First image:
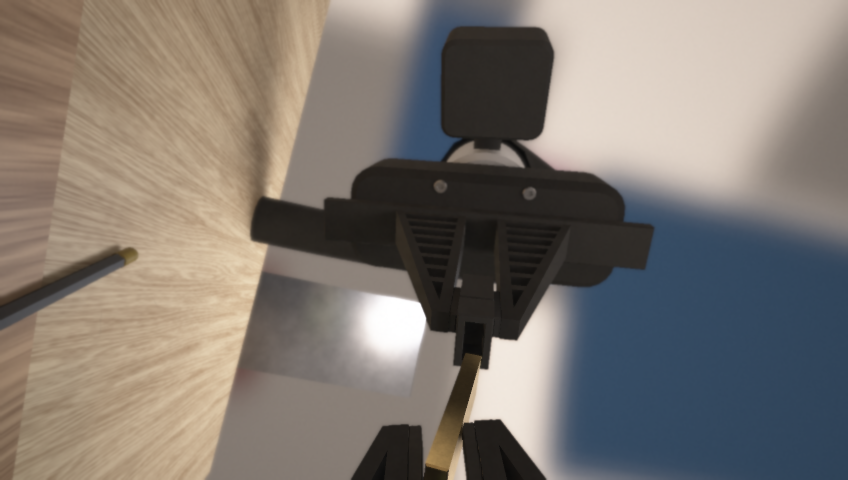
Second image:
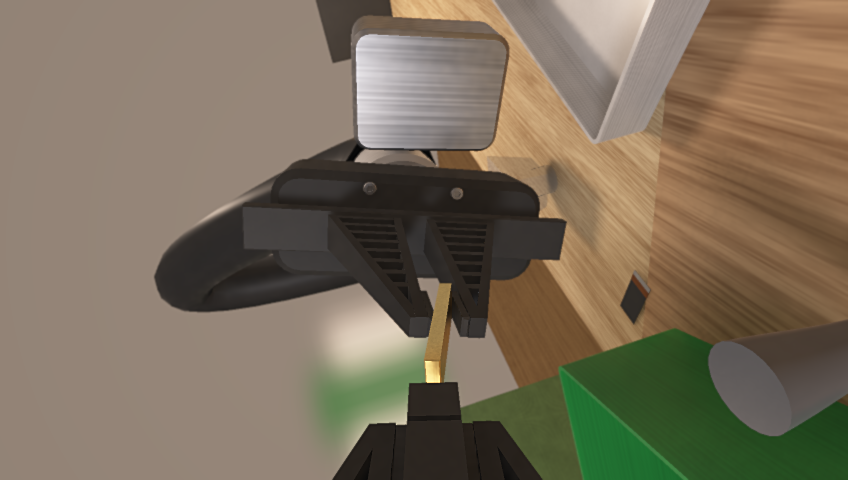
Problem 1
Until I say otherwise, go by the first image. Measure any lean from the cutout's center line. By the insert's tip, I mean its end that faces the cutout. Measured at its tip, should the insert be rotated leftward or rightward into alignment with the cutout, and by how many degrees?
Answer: Leftward, 7°
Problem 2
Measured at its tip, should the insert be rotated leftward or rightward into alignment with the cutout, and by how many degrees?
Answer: Leftward, 7°
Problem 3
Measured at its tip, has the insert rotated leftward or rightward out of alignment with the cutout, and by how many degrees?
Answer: Rightward, 7°
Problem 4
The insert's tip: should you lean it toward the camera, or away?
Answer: toward
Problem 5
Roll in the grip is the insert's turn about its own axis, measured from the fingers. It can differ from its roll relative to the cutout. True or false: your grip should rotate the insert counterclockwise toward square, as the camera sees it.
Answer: True
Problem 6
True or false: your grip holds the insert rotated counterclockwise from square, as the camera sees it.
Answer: False
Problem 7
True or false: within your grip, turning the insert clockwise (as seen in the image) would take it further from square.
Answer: True
